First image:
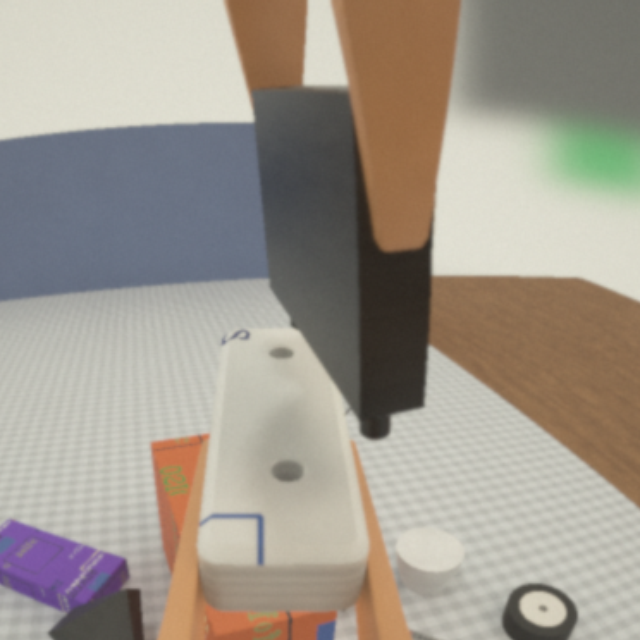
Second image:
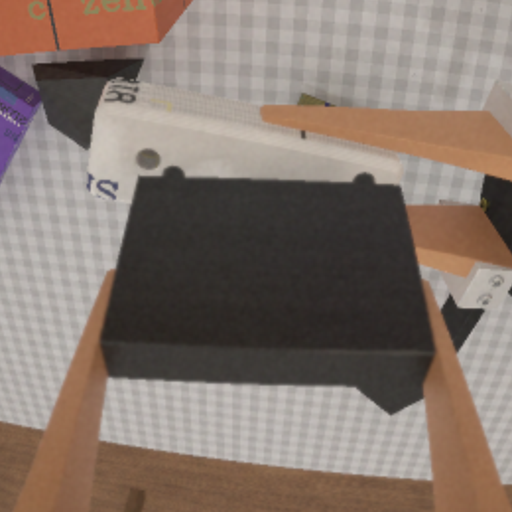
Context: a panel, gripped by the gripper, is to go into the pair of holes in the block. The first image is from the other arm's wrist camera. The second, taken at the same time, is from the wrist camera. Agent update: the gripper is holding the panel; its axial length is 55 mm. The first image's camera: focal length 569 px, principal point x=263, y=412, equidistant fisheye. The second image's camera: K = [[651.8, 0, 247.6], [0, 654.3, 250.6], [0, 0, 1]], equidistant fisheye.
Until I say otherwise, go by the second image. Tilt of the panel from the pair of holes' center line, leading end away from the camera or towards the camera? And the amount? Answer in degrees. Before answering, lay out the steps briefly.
Leading end at x=269, y=176
50 mm back along its center line: x=267, y=348
If it were straight, that would be at x=282, y=333
The difference has a component of 14.8 px away from the camera
At about 3.82 px/mm, that's 14.8 / 3.82 = 3.9 mm
Its back end leans asin(3.9 / 50) = 4° that way, so its leading end points towards the camera
Final answer: Towards, 4 degrees
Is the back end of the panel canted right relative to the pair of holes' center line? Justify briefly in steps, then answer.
Leading end at x=269, y=176
50 mm back along its center line: x=267, y=348
If it were straight, that would be at x=282, y=333
The difference has a component of 15.2 px left
At about 5.65 px/mm, that's 15.2 / 5.65 = 2.7 mm
Its back end leans asin(2.7 / 50) = 3° that way, so its leading end points right
Final answer: No
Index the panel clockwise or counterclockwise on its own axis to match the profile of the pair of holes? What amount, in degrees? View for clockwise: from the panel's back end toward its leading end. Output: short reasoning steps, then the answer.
Across its leading end, its midline runs from x=163, y=173 to x=374, y=180
Matched to the pair of holes, that would run from x=164, y=154 to x=368, y=198
So it's rolled about 13° counterclockwise
Final answer: Clockwise, 13 degrees
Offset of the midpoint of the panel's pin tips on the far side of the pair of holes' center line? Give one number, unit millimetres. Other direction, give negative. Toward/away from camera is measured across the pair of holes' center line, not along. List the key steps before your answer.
The second image: leading end at x=269, y=176, pair of holes at x=234, y=176
The first image: leading end at x=332, y=371, pair of holes at x=284, y=401
Let g be the gap along the axis, d the offset away from the second image's camera, and s the offset to the right in the second image
s ≈ 8.4 mm
In the second image it looks -0.1 mm out along the axis: 0.55 g + 0.84 d - 0.04 s = -0.1
In the first image it looks 6.4 mm out along the axis: 0.83 g - 0.18 d - 0.53 s = 6.4
Solving: g = 11.5 mm, d = -7.3 mm
Final answer: -7.3
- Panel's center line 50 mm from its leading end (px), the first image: x=320, y=112
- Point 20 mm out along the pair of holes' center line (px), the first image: x=286, y=319
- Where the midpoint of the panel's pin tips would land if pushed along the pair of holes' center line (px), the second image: x=266, y=150
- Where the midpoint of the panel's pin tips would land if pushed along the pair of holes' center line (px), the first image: x=329, y=418
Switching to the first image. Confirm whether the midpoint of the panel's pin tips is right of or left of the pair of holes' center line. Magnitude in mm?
Right, 9.8 mm
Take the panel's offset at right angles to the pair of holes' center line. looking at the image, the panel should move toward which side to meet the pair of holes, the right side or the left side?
the left side
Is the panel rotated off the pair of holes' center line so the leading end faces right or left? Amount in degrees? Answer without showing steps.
Right, 5 degrees
